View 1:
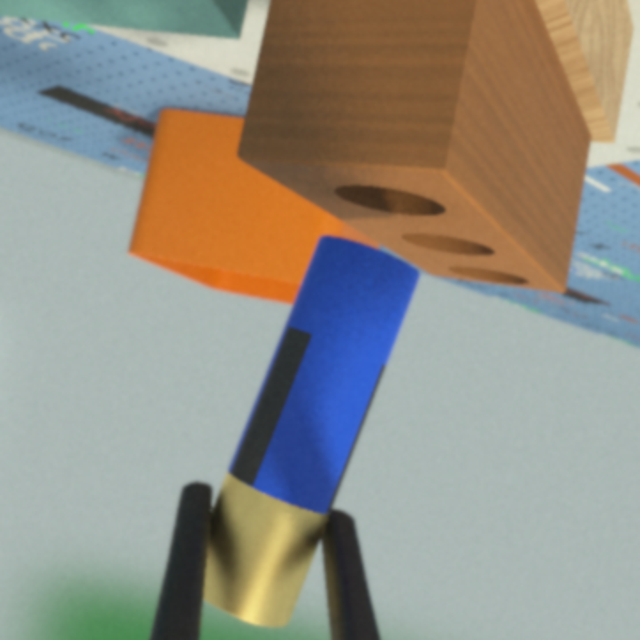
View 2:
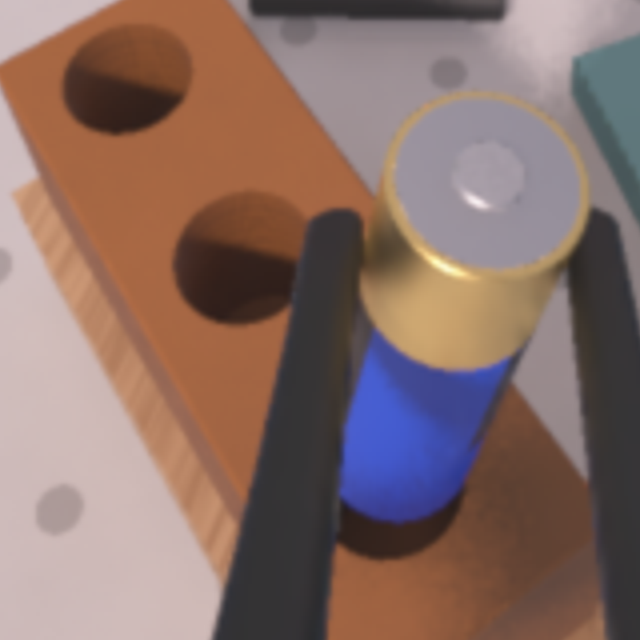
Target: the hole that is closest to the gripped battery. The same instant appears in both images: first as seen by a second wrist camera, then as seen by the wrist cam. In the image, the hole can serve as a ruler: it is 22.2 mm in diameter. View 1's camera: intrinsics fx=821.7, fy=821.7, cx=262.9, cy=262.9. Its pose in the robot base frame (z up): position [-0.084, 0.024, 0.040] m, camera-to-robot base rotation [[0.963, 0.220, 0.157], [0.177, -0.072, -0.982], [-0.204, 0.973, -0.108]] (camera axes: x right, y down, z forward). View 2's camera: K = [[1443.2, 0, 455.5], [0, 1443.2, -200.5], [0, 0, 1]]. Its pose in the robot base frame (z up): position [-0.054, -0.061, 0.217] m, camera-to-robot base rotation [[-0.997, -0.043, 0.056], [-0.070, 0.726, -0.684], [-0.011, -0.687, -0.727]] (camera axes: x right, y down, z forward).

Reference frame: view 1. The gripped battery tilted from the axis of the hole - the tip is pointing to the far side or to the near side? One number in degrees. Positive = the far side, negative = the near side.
+2
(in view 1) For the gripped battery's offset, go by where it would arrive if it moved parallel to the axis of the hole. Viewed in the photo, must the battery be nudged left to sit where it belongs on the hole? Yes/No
No
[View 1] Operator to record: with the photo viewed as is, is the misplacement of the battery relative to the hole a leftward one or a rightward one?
Leftward
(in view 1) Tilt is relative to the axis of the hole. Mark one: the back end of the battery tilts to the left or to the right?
left
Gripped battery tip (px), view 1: [370, 255]
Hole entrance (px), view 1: [389, 201]
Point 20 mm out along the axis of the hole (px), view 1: [369, 300]
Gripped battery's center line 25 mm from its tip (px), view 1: [323, 374]
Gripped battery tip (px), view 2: [395, 438]
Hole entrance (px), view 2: [387, 474]
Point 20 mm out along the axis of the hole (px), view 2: [380, 420]
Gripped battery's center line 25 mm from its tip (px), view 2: [422, 363]
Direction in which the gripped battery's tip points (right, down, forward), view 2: [-0.16, 0.68, 0.71]
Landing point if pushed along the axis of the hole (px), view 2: [398, 467]
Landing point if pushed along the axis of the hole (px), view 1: [380, 200]
